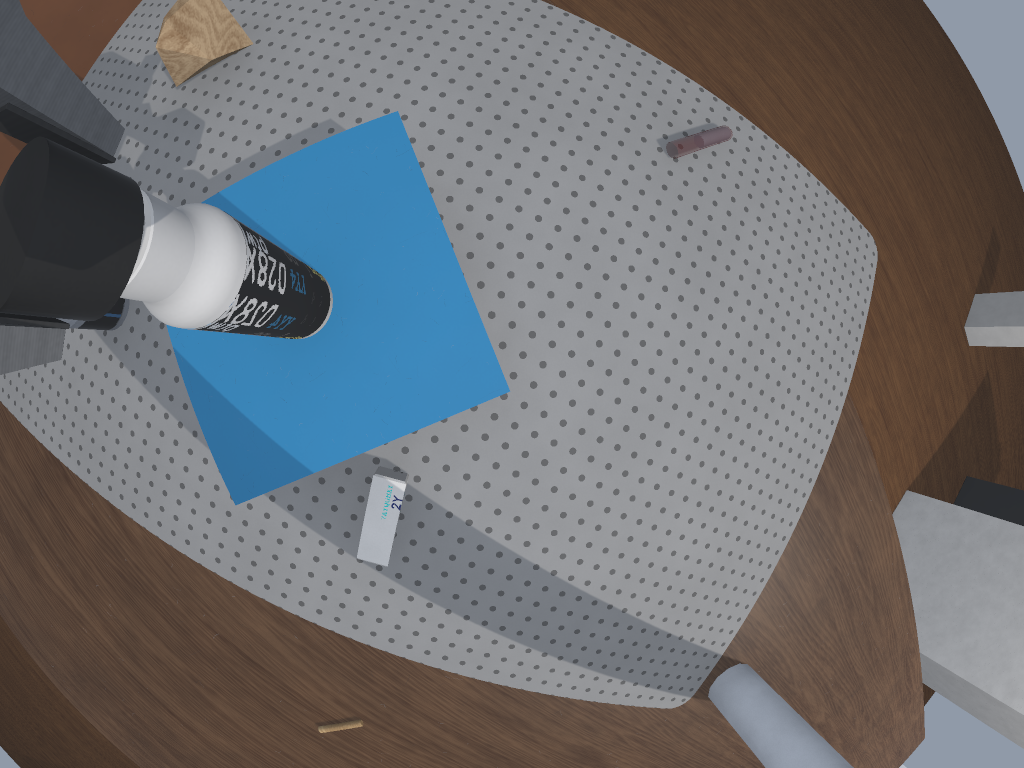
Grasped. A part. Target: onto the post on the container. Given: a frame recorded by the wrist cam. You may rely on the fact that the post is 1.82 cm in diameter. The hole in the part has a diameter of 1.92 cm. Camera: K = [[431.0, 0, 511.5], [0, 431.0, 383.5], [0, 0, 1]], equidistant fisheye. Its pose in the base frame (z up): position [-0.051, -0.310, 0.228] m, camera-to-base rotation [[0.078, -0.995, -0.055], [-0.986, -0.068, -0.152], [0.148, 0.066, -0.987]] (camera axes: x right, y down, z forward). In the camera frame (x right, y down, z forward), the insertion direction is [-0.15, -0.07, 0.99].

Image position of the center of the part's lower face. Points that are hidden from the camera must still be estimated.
(101, 247)
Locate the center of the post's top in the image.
(113, 238)
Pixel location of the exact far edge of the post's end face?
(84, 229)
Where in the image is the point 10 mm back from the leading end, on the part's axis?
(53, 234)
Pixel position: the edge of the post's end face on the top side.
(133, 186)
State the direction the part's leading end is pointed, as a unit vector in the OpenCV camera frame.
[0.02, -0.03, 1.00]
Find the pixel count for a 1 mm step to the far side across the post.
3.6
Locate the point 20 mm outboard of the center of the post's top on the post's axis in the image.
(26, 209)
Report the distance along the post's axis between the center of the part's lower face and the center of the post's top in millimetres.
4 mm
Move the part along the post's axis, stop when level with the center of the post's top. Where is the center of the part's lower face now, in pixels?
(117, 252)
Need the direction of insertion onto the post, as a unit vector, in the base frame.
[0.00, 0.00, -1.00]
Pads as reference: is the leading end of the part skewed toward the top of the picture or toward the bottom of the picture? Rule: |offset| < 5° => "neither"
neither
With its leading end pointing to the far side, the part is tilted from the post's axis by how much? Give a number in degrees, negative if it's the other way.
-9.7
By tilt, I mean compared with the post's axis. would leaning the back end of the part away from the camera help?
no
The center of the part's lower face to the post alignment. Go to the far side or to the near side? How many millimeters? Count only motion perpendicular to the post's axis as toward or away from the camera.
2 mm to the far side
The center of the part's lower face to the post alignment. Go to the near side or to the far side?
Far side
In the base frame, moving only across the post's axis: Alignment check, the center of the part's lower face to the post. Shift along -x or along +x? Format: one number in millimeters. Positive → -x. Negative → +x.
-2
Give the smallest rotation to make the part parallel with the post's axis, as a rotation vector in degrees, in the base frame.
[10, -1, 0]
